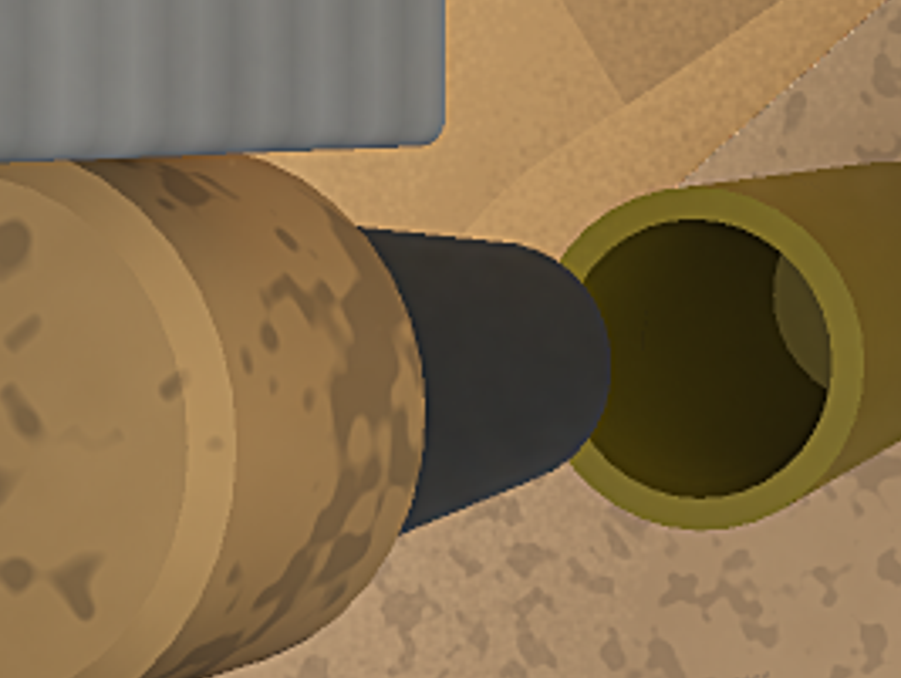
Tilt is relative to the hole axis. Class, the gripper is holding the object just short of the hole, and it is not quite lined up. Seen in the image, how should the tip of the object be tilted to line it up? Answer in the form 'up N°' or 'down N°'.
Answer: up 3°
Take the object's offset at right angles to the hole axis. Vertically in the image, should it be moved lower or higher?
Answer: Lower
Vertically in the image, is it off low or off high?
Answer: High
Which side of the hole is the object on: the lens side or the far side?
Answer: the far side
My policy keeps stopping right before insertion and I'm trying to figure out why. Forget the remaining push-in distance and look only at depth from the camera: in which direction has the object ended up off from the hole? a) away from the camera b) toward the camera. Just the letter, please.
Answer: a
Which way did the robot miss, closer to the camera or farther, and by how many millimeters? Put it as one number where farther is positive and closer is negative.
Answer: +4.6 mm
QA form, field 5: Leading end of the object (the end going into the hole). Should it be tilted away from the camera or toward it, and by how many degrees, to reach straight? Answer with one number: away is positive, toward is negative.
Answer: 2°
